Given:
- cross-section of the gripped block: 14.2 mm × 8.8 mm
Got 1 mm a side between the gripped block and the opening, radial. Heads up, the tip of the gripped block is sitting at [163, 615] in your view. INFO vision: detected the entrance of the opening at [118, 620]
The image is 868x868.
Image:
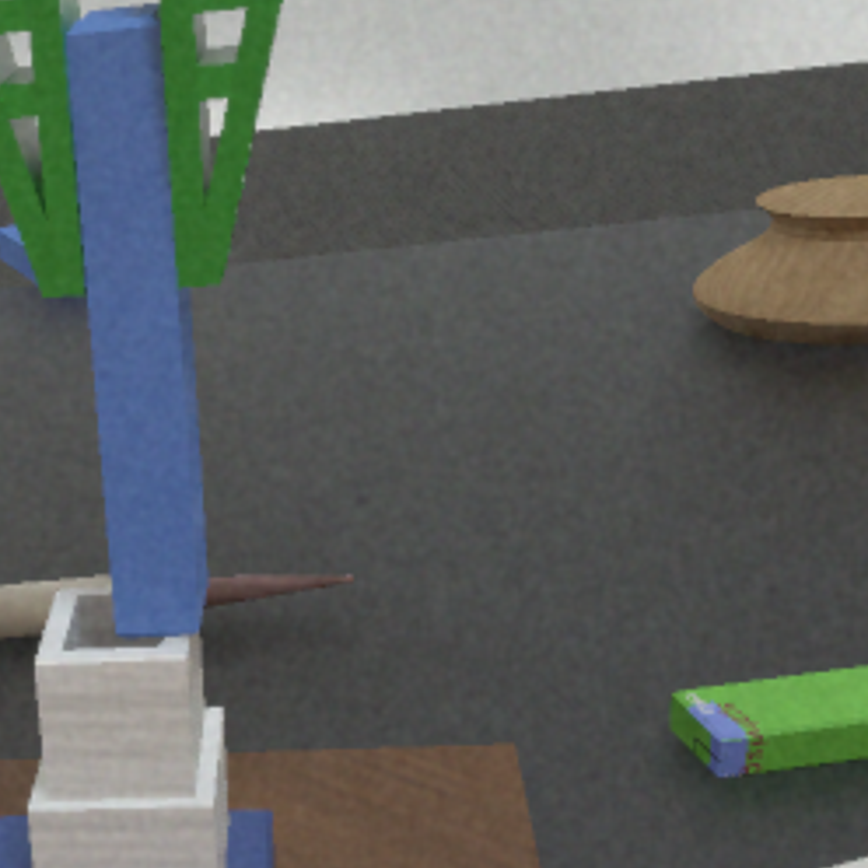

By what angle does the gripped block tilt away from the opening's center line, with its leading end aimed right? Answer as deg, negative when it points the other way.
0.3
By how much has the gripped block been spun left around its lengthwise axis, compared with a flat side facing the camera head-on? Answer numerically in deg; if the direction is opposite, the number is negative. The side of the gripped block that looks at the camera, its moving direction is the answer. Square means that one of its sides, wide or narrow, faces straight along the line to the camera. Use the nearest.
6.5
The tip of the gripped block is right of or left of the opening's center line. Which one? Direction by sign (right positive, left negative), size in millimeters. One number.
5.0
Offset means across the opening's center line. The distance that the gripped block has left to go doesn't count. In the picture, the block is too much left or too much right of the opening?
Too much right
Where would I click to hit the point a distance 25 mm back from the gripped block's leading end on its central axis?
[147, 391]
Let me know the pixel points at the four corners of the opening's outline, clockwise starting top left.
[77, 595], [171, 591], [162, 646], [61, 650]
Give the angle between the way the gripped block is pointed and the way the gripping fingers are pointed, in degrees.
1.1
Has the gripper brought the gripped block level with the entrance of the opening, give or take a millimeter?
Yes
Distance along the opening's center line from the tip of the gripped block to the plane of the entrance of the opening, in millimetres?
0.2 mm
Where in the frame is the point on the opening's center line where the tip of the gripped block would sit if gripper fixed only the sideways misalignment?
[118, 618]
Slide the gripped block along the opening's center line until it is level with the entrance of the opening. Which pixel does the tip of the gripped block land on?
[163, 617]
